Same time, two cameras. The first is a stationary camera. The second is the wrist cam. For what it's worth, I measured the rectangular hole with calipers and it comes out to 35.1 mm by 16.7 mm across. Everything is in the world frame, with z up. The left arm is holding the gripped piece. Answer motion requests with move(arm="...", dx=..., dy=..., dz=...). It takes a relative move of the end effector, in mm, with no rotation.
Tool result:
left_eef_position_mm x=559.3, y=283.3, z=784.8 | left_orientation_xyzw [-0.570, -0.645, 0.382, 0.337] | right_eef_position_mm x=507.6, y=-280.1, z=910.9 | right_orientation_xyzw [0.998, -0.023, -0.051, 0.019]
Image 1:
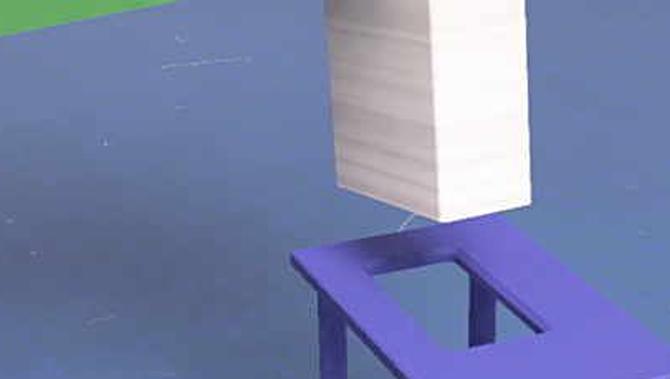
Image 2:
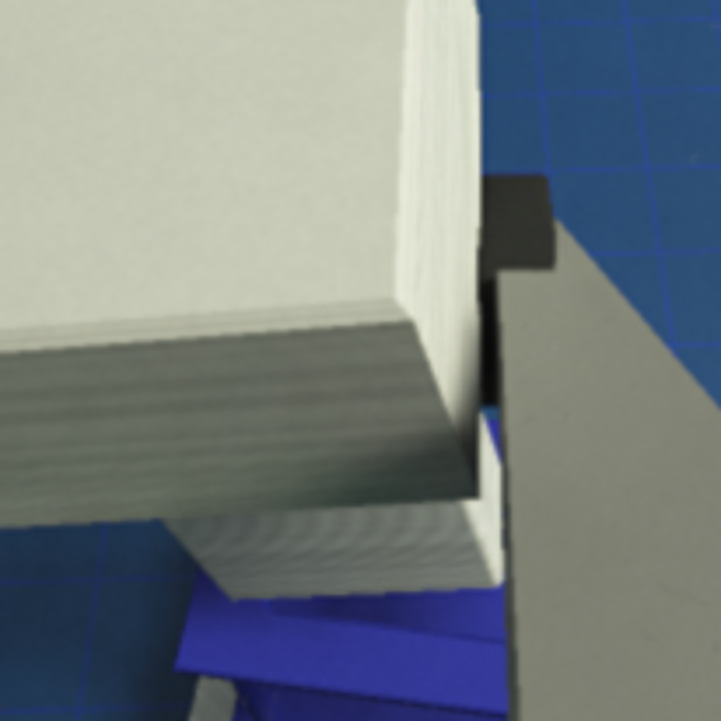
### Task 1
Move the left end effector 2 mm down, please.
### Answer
move(arm="left", dx=0.0, dy=0.0, dz=-2.0)
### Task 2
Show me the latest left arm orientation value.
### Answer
[-0.570, -0.645, 0.382, 0.337]
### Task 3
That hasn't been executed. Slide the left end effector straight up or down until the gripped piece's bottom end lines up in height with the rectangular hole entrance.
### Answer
move(arm="left", dx=0.0, dy=0.0, dz=-16.7)
